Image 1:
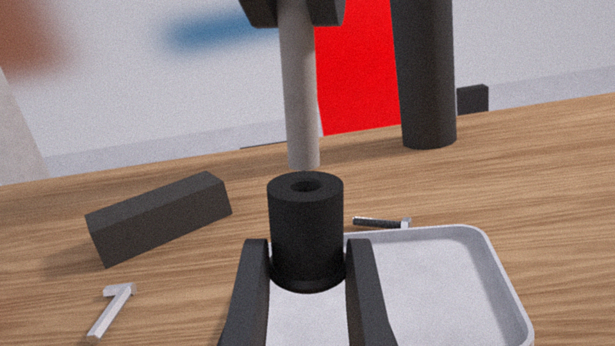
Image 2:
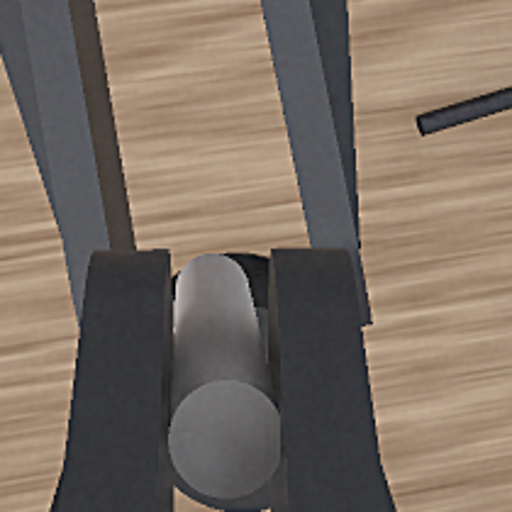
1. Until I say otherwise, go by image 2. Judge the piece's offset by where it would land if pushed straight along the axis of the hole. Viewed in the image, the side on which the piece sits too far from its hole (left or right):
Left
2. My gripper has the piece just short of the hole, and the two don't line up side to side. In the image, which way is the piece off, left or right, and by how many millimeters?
Left, 2.9 mm
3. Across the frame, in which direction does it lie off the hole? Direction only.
left
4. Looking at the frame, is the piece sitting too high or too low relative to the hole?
Too high
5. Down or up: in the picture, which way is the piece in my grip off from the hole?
up
